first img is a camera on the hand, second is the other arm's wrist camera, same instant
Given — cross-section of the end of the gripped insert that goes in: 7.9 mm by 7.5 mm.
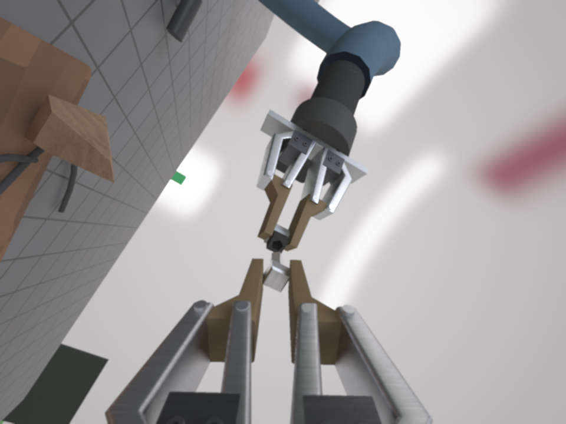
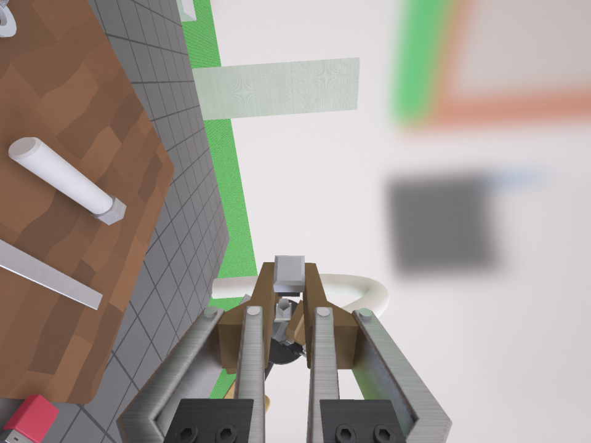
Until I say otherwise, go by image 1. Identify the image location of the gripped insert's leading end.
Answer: [276, 257]
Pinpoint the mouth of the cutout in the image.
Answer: [277, 245]
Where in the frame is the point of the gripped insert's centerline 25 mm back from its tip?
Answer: [276, 279]
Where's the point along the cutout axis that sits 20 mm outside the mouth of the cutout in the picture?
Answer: [278, 258]
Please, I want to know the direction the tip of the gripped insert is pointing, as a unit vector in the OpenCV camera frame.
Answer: [-0.02, -0.28, 0.96]
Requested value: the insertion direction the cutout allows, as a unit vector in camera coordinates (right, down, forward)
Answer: [-0.06, -0.29, 0.95]
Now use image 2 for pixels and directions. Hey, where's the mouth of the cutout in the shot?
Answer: [289, 285]
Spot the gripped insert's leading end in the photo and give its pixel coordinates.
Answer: [283, 303]
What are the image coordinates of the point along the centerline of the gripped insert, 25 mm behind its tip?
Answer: [282, 313]
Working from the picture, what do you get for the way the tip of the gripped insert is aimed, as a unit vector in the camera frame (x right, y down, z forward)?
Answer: [0.06, -0.55, -0.84]
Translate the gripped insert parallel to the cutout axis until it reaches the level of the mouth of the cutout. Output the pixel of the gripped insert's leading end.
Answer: [283, 290]
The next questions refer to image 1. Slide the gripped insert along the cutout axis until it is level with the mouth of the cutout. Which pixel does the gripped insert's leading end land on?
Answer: [275, 240]
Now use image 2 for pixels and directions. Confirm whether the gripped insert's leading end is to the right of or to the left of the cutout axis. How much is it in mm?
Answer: Left, 3.2 mm
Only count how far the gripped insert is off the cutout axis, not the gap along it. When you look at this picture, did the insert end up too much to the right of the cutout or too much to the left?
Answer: left
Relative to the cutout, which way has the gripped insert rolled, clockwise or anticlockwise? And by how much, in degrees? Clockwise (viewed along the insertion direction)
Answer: 0 degrees
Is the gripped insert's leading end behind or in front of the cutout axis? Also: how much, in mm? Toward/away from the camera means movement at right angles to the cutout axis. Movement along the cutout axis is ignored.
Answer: In front, 2.8 mm
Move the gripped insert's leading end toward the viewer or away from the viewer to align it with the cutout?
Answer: Away
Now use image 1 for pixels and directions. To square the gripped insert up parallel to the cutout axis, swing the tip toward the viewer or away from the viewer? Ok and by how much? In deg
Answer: Toward, 1 degree
